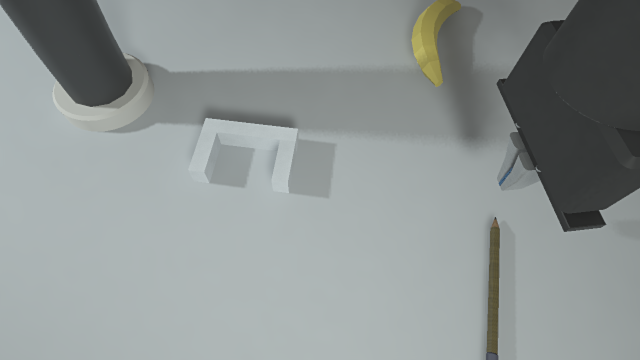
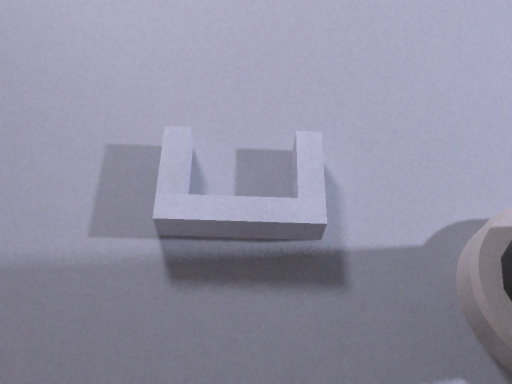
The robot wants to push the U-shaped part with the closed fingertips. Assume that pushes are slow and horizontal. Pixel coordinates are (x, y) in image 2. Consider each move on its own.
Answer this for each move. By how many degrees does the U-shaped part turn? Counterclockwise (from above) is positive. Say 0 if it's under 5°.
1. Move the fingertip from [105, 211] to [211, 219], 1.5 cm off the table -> 18
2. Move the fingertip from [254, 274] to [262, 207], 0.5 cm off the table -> 19
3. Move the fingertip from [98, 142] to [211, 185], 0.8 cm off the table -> 0
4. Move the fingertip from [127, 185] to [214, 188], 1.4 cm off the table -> 0
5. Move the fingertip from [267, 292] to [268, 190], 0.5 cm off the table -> 29
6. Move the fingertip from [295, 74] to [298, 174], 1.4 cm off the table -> -24
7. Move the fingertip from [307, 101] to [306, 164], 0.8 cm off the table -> -17
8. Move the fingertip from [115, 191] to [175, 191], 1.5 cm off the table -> 0
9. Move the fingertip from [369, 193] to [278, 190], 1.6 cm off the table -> 0
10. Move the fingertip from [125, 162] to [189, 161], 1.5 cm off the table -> -8
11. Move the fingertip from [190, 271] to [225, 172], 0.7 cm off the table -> -32
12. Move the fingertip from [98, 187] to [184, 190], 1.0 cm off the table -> 0
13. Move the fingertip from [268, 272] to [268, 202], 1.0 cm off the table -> 21
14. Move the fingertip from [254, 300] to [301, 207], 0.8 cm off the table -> 22
